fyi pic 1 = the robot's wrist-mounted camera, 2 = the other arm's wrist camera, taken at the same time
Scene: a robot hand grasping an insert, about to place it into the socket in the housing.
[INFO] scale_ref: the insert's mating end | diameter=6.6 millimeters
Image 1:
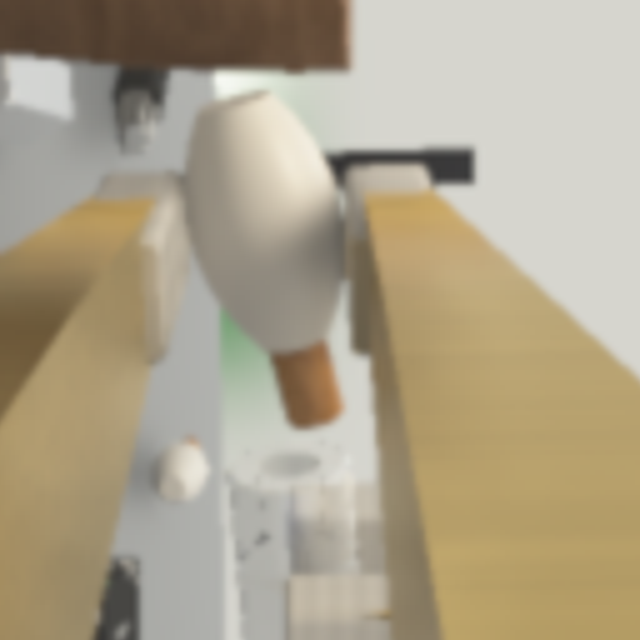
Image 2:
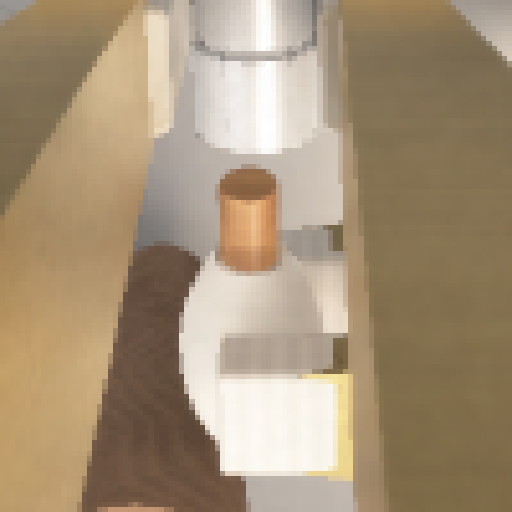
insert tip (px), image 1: x=316, y=417
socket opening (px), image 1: x=288, y=464
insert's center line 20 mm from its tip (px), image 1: x=271, y=246
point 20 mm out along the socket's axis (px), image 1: x=273, y=291
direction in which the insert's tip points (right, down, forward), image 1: [0.23, 0.95, 0.21]
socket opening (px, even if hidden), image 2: x=257, y=128
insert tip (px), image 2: x=248, y=183
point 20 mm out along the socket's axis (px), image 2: x=261, y=291
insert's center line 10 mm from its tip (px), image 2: x=250, y=258
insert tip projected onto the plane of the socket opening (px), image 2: x=247, y=141
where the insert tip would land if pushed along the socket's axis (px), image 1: x=319, y=458
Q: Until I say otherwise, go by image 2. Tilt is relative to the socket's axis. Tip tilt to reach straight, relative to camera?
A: 9° away from the camera.
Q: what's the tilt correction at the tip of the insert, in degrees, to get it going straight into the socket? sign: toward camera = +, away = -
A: -9°
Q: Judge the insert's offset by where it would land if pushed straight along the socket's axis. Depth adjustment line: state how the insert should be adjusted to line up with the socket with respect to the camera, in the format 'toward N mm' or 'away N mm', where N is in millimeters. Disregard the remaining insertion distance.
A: away 3.4 mm
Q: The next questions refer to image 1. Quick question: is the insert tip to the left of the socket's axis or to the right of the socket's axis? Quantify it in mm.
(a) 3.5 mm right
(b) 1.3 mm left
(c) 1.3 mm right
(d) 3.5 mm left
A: a
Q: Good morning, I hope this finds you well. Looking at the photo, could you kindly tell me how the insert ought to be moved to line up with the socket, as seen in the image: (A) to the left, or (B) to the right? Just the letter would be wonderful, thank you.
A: A
